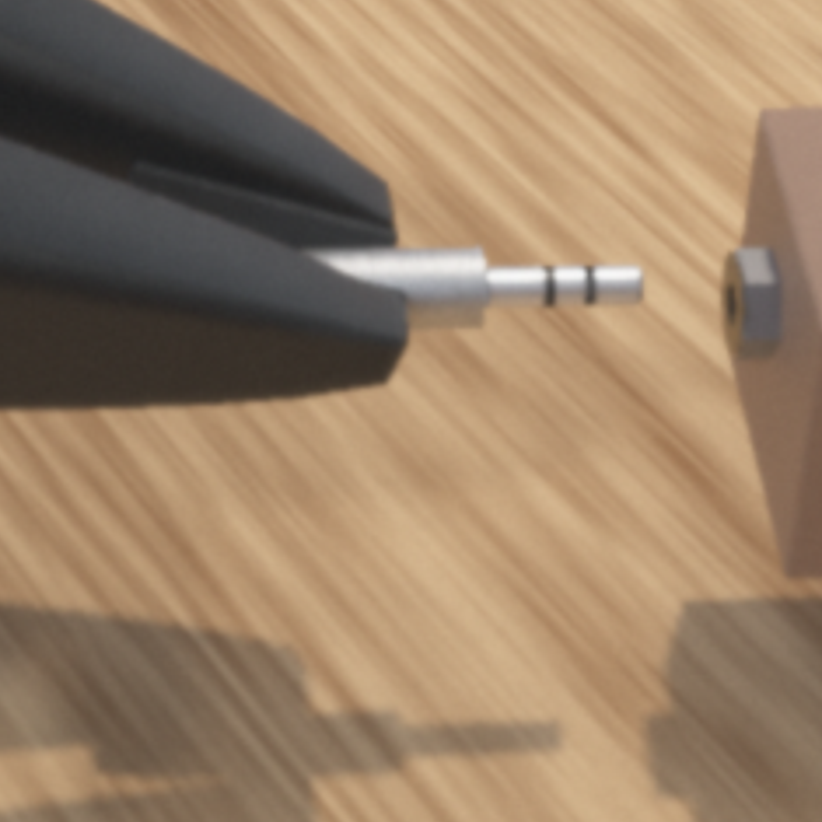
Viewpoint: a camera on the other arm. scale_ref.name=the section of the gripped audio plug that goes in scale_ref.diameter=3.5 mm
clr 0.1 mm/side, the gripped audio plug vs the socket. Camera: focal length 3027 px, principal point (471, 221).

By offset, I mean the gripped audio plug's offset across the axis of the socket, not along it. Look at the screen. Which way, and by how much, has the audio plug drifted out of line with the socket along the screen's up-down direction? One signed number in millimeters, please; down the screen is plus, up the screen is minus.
-1.8 mm
